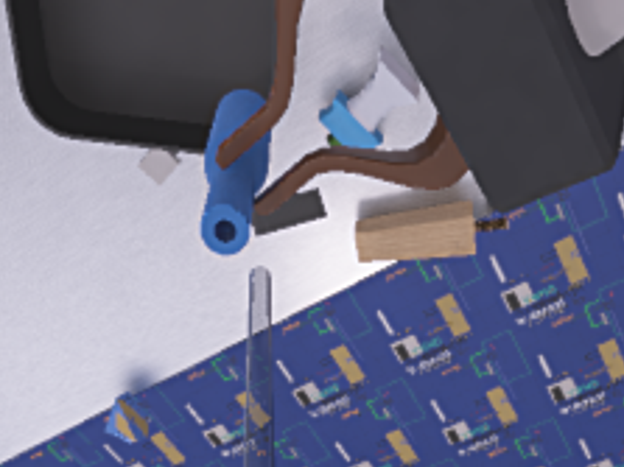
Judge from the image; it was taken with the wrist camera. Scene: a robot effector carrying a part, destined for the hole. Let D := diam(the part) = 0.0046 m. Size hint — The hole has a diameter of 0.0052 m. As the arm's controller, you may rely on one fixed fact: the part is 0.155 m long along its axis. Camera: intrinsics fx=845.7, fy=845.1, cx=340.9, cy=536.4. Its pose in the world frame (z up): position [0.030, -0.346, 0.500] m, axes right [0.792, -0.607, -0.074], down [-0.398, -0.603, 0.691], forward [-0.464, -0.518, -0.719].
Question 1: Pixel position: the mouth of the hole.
(224, 231)
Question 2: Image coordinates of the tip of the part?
(260, 276)
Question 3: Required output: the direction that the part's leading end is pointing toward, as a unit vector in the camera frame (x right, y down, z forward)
[-0.07, -0.62, 0.78]
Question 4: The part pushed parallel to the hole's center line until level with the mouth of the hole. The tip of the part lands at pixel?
(262, 242)
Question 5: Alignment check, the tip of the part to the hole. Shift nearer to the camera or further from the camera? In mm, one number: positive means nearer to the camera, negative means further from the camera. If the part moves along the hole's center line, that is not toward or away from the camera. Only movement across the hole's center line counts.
1.0
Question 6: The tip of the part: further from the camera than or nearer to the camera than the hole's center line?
further
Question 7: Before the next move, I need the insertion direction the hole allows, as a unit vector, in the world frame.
[-0.15, 0.00, -0.99]
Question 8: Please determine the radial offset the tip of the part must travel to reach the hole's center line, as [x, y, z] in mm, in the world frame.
[-5.0, 7.2, 0.8]
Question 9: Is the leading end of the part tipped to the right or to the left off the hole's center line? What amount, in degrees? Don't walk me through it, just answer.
left, 1.4°
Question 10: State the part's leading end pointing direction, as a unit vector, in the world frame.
[-0.17, 0.02, -0.99]
